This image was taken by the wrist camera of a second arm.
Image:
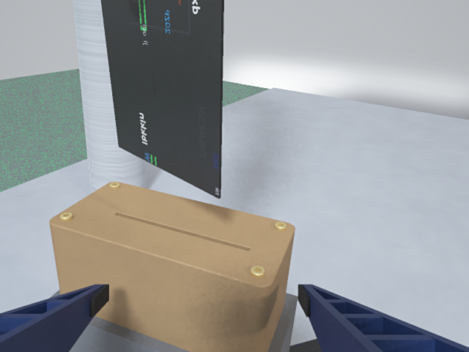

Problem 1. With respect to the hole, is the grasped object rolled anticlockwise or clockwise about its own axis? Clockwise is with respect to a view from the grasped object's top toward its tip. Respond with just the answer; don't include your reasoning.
clockwise

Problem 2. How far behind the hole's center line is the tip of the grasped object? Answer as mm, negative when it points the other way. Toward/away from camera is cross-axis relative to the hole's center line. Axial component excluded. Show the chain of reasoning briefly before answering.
Tip at [163, 169], hole at [178, 230]
Gap along the axis ≈ 23.2 mm
Pushed straight in, it lands at [164, 226]
Its miss has a component of 4.0 px away from the viewer
Scale that way ≈ 1.47 px/mm
Offset = 4.0 / 1.47 = 2.7 mm
Answer: +2.7

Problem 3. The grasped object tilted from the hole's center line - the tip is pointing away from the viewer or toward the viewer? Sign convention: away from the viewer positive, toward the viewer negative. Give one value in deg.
+4

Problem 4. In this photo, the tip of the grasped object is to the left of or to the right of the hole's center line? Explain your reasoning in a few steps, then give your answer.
Tip at [163, 169], hole at [178, 230]
Gap along the axis ≈ 23.2 mm
Pushed straight in, it lands at [164, 226]
Its miss has a component of 14.1 px to the left
Scale that way ≈ 2.72 px/mm
Offset = 14.1 / 2.72 = 5.2 mm
Answer: left

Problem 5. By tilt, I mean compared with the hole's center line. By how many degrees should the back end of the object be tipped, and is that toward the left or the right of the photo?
2°, toward the right.

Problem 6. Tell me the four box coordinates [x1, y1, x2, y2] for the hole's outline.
[115, 212, 249, 250]

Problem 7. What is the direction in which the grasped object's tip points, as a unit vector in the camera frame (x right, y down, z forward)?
[-0.03, 0.88, 0.47]
